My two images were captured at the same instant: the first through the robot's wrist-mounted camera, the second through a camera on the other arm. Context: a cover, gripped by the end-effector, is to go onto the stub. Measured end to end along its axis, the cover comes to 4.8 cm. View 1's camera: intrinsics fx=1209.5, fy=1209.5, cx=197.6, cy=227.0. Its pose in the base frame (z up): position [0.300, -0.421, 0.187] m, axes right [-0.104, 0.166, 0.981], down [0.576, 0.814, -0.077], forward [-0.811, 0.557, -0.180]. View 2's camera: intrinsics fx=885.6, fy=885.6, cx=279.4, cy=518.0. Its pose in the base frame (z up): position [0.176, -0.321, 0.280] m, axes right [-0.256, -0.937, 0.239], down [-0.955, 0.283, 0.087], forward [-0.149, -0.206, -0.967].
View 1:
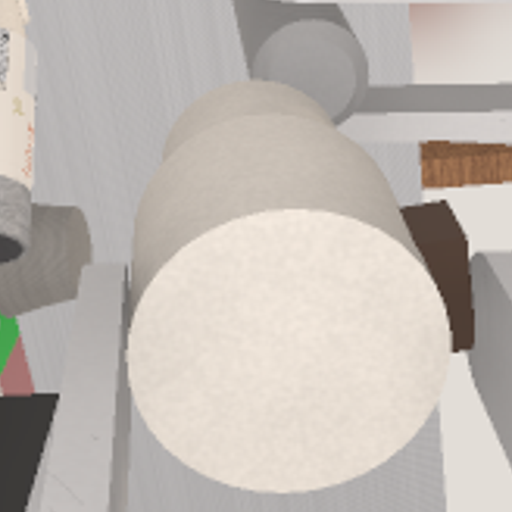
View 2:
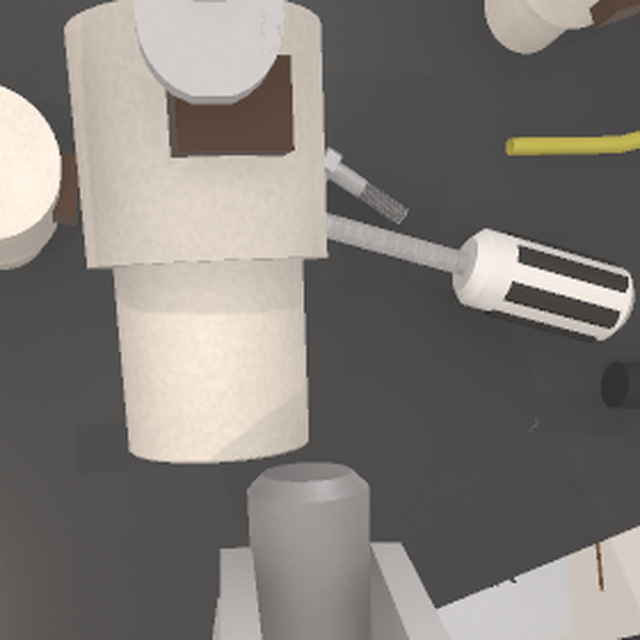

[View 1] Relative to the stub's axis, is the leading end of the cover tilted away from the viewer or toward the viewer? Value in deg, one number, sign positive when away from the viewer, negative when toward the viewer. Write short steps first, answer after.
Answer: If it were straight, the cover would be seen about 21° from end-on
It's seen about 21° from end-on
Its back end leans 21 - 21 = 0°
Answer: 0

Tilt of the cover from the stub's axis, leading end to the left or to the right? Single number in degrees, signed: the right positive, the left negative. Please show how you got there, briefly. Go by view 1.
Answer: Leading end at (252, 167)
30 mm back along its center line: (272, 269)
If it were straight, that would be at (272, 269)
The difference has a component of 0.0 px to the left
At about 9.57 px/mm, that's 0.0 / 9.57 = 0.0 mm
Its back end leans asin(0.0 / 30) = 0° that way
Answer: 0

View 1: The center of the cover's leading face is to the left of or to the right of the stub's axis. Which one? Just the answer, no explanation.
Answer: Left

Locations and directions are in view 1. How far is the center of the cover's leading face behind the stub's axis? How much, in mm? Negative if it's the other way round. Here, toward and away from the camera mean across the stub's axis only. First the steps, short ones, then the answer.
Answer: View 1: leading end at (252, 167), stub at (311, 82)
View 2: leading end at (219, 445), stub at (307, 471)
Let g be the gap along the axis, d the offset away from view 1's camera, and s the offset to the right in view 1
s ≈ -10.1 mm
In view 1 it looks 7.2 mm out along the axis: 0.31 g + 0.94 d + 0.1 s = 7.2
In view 2 it looks 3.9 mm out along the axis: 0.98 g - 0.09 d - 0.2 s = 3.9
Solving: g = 2.6 mm, d = 7.9 mm
Answer: 7.9
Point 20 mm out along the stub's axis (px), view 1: (332, 135)
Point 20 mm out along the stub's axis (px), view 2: (301, 306)
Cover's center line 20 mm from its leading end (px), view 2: (209, 286)
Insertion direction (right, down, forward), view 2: [0.04, 0.96, 0.26]
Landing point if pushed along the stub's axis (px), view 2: (221, 465)
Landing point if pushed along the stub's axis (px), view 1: (251, 160)

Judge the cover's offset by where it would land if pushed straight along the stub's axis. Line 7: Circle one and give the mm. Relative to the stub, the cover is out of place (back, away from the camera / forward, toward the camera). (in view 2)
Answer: Back, away from the camera, 6.6 mm

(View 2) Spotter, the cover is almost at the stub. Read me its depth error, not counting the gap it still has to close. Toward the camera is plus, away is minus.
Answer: -6.6 mm

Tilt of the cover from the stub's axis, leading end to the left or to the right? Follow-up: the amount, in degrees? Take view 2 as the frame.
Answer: 0 deg
